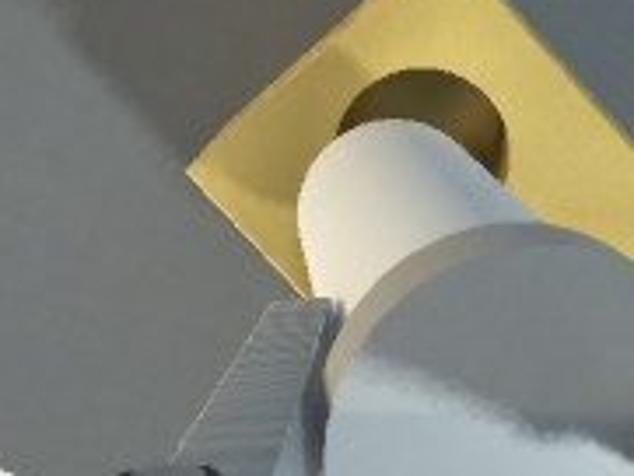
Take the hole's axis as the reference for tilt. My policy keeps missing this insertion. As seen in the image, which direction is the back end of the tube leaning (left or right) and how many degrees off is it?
Right, 7.3 degrees
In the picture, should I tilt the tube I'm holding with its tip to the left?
No
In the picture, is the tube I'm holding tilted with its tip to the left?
Yes
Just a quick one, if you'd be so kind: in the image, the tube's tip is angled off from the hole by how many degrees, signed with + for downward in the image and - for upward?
+1.5°
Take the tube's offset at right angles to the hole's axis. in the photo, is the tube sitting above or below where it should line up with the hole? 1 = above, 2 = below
2
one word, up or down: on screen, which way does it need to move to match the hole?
up
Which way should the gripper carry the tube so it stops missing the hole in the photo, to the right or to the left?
It should carry it to the right.
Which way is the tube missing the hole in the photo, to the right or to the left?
It's missing it to the left.
